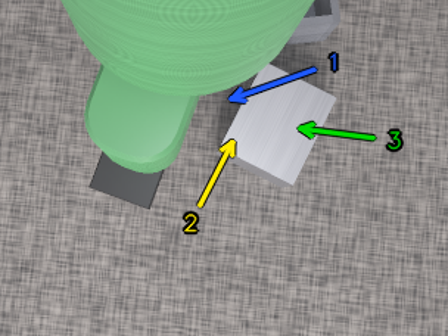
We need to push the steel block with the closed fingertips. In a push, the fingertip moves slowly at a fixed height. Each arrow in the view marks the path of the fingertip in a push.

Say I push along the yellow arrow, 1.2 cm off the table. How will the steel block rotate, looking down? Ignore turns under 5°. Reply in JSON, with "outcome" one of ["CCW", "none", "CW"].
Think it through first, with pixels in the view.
The push goes from (200, 205) to (232, 142).
In the view, it goes mostly up.
The center of mass is at (273, 127).
The push's line passes left of the center of mass.
Pushing up, left of the center of mass, turns it clockwise.
Answer: {"outcome": "CW"}
